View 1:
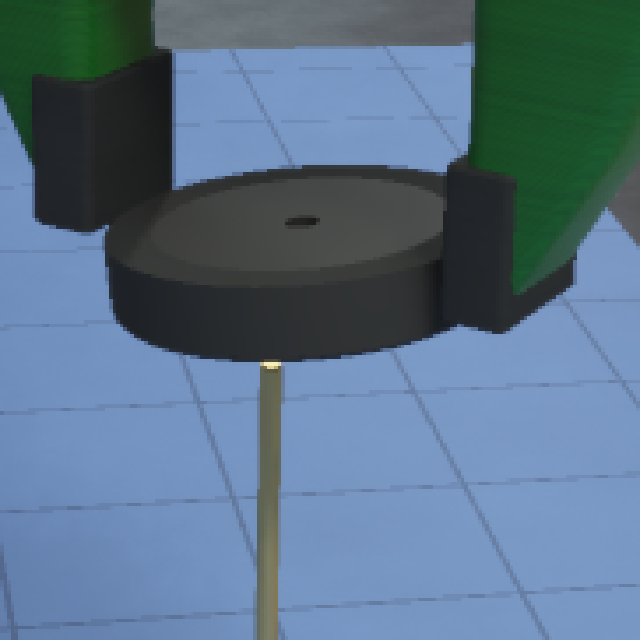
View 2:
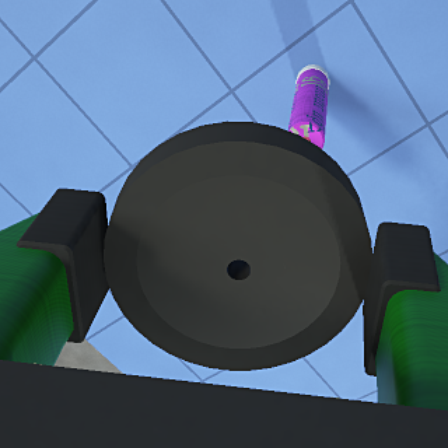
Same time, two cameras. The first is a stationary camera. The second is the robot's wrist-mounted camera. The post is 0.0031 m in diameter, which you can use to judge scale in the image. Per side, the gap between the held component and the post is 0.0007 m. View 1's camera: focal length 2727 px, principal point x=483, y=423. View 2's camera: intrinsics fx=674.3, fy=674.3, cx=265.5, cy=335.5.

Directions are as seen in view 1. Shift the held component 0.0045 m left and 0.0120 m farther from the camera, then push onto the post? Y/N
No. Tilt the held component's tail end 6° right and 3° closer to the camera, pivoting on its leading end. Then make that move, and push it straight on.
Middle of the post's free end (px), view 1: x=271, y=363
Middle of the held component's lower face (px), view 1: x=308, y=295
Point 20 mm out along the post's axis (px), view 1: x=274, y=221
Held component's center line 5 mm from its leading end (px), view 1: x=305, y=257
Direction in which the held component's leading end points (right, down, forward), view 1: [0.05, 0.93, 0.37]
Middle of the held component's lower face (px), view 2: x=239, y=243
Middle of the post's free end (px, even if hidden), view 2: x=291, y=245
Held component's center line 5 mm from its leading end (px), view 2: x=239, y=256
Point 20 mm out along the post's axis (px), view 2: x=285, y=298
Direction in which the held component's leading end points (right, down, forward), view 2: [-0.02, -0.62, 0.79]
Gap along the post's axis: 0.0146 m
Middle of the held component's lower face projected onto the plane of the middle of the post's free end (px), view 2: x=248, y=208
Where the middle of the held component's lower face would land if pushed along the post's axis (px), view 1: x=305, y=401

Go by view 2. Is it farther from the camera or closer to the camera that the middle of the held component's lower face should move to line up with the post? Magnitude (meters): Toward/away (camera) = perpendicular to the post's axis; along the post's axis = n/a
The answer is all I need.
Farther, 0.0071 m

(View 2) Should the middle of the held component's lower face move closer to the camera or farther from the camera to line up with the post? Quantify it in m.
Farther, 0.0071 m
